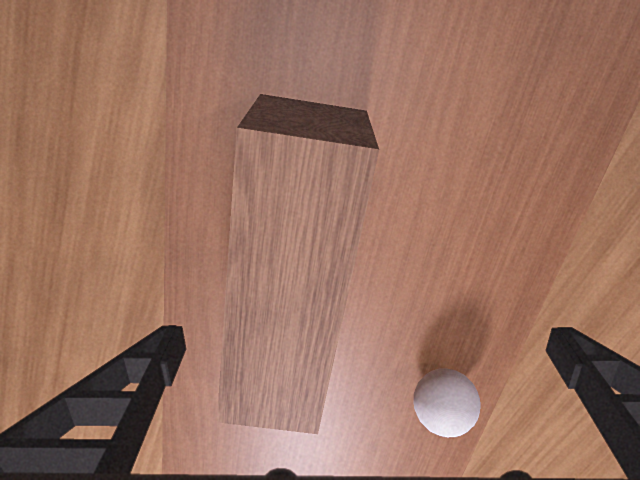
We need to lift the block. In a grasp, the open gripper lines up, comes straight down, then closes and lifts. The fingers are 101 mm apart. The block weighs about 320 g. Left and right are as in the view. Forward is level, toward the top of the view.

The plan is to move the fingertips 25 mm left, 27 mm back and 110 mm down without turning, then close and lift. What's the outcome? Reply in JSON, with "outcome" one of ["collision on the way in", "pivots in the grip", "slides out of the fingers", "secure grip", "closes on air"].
{"outcome": "secure grip"}
